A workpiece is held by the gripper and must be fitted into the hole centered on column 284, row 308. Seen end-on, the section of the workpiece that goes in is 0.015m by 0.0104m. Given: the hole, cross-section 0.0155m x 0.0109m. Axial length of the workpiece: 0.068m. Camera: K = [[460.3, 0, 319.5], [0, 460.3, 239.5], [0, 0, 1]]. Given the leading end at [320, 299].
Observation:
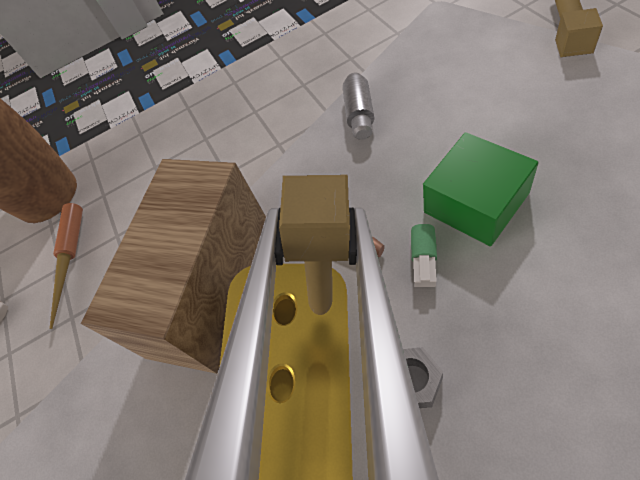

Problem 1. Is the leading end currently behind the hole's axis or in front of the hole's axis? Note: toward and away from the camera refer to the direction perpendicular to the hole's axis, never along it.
In front

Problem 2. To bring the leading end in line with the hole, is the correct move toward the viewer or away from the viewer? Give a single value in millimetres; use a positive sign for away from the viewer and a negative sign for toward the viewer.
7

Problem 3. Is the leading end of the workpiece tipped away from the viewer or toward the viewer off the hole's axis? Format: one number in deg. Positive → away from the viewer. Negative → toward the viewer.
-4

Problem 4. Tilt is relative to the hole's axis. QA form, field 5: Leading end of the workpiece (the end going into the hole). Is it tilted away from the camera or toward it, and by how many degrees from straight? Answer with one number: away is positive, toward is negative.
-4°

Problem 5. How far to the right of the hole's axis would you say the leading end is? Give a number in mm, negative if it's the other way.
17

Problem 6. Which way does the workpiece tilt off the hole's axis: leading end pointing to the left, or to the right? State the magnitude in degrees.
0°

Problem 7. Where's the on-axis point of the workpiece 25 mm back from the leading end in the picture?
[318, 269]

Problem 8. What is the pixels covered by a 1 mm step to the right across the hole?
2.1

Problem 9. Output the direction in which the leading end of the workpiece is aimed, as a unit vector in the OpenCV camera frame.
[0.03, 0.56, 0.82]

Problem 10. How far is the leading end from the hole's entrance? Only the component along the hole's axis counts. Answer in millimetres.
23 mm

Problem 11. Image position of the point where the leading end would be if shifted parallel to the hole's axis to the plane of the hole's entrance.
[321, 318]

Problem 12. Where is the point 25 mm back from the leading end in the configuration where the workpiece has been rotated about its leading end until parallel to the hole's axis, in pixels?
[319, 272]

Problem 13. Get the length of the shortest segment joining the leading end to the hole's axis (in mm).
18
